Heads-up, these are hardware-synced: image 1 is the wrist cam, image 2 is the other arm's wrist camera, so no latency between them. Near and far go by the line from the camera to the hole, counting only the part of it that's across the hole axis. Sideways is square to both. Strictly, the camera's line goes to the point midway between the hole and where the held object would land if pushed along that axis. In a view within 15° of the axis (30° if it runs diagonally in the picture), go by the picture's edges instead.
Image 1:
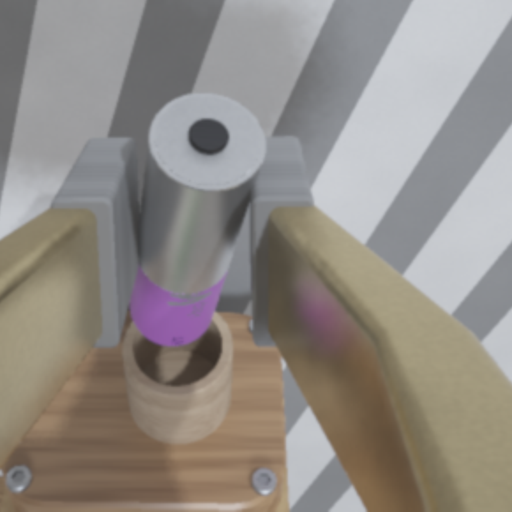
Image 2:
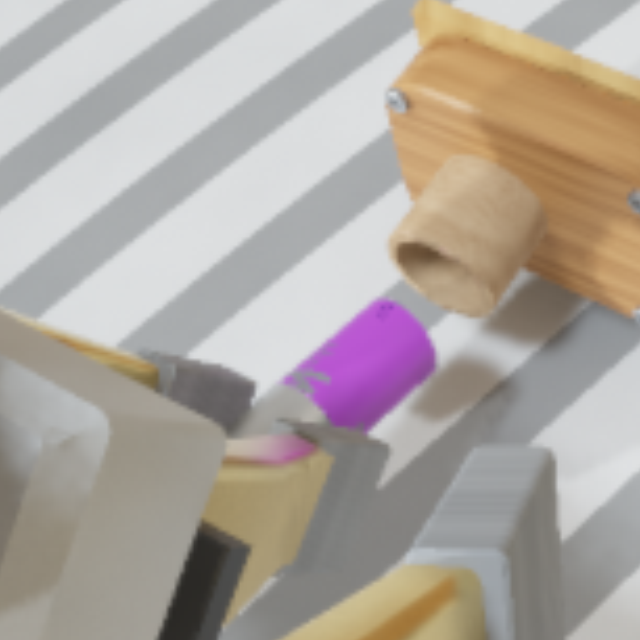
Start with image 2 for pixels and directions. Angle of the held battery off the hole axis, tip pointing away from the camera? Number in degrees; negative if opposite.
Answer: 8
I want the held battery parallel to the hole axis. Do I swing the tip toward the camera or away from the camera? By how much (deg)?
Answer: Toward, 8°
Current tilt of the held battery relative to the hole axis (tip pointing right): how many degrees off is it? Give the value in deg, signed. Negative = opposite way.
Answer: 12
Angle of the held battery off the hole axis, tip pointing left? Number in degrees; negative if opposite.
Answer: -12
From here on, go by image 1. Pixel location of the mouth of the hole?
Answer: [177, 344]
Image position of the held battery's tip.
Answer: [172, 305]
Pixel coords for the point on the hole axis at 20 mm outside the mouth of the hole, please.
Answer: [175, 292]
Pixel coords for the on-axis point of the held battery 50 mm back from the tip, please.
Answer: [197, 188]
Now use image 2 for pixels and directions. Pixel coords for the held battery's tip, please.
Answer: [403, 336]
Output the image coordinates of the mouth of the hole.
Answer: [438, 277]
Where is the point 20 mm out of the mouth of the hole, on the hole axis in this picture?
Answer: [382, 355]
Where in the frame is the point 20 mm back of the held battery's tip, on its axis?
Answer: [333, 399]
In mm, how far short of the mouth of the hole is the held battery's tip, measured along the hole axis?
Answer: 14 mm
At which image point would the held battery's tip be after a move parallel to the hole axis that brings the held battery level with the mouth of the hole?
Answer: [442, 281]
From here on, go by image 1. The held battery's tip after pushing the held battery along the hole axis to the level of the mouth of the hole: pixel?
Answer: [173, 341]
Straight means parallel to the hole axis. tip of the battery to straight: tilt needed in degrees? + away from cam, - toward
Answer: -13°
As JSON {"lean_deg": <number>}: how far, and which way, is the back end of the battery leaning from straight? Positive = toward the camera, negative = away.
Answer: {"lean_deg": 13}
